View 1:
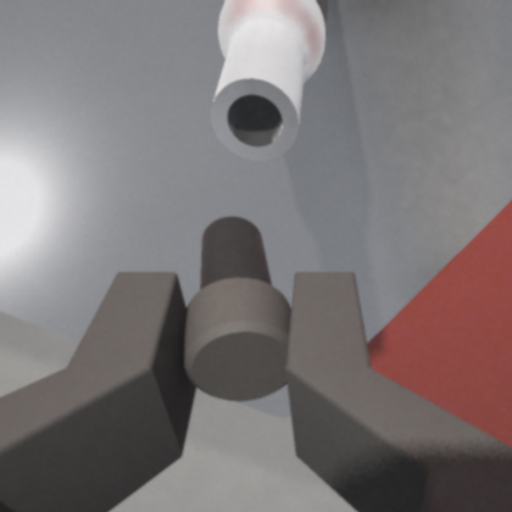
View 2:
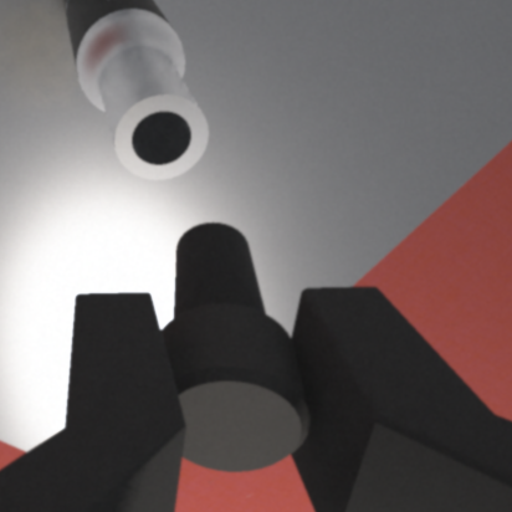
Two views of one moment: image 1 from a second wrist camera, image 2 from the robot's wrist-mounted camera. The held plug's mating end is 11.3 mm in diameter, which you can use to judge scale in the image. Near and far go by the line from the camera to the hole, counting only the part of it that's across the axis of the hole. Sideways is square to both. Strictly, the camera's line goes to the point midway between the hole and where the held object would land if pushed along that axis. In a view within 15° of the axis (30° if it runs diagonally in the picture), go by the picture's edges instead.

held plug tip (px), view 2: (212, 251)
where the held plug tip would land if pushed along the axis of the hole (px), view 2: (161, 134)
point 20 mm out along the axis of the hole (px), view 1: (244, 174)
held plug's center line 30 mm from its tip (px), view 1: (243, 367)
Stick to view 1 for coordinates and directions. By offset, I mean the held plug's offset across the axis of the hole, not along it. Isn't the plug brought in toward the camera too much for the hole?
No
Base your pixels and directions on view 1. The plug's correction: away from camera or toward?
Toward the camera.
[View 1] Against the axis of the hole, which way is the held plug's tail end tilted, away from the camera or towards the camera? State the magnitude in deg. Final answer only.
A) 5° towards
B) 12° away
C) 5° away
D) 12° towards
A
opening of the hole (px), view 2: (161, 138)
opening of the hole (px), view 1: (255, 121)
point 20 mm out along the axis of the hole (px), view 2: (182, 189)
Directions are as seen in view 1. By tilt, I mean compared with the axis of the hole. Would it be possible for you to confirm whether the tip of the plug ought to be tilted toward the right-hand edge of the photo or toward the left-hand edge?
It ought to be tilted toward the right-hand edge.
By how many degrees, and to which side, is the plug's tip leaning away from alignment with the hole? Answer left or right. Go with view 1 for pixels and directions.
9 degrees, left
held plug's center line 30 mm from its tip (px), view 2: (229, 427)
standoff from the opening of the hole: 39.4 mm
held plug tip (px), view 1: (232, 242)
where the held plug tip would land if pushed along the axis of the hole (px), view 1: (255, 125)
